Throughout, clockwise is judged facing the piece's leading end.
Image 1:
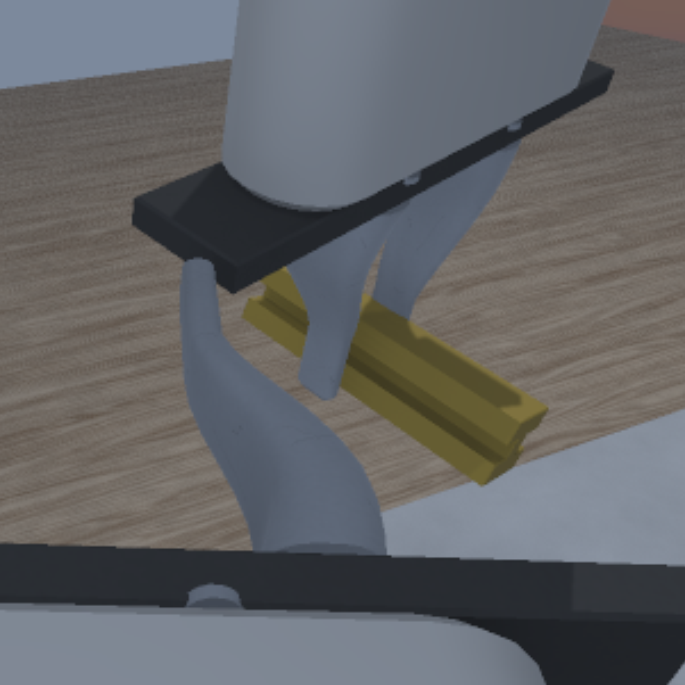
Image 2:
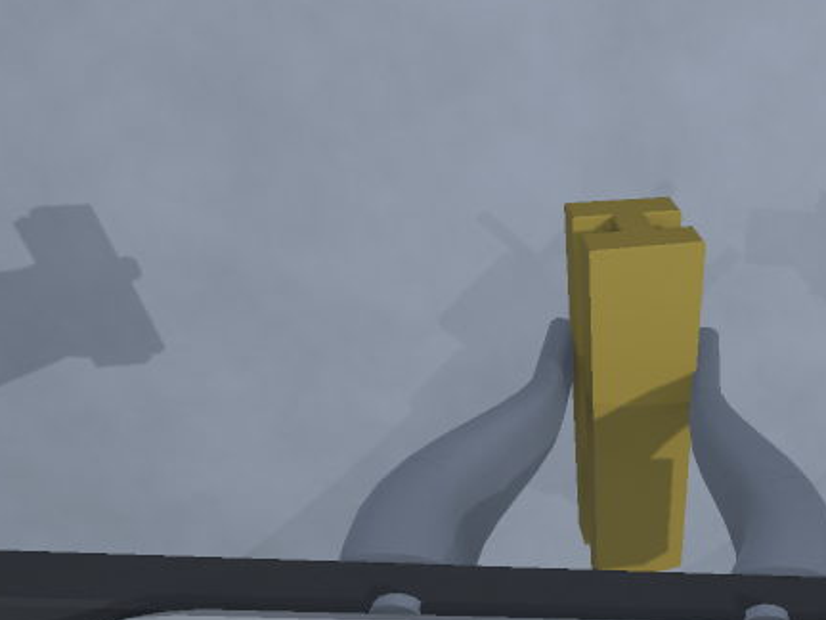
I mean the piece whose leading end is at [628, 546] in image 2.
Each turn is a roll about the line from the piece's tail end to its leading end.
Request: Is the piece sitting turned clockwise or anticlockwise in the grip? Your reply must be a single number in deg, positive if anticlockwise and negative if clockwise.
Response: -20.0
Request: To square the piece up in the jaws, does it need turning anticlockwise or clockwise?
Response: Anticlockwise
